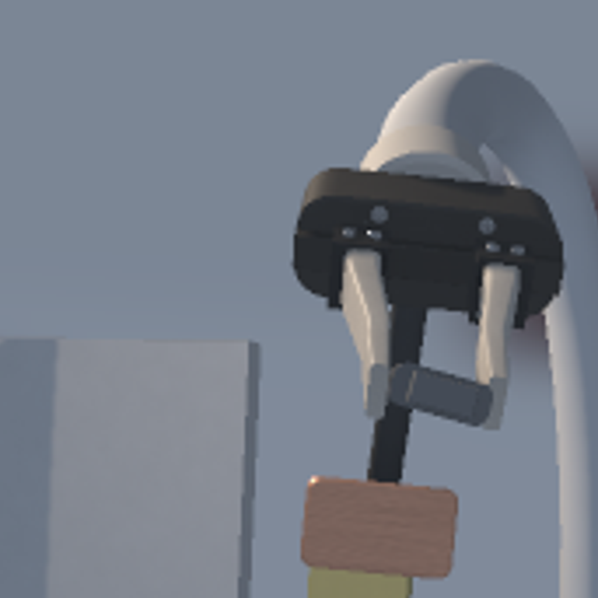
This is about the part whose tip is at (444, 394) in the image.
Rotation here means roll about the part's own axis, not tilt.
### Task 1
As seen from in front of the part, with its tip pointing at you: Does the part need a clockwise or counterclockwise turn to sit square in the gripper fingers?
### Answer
Counterclockwise
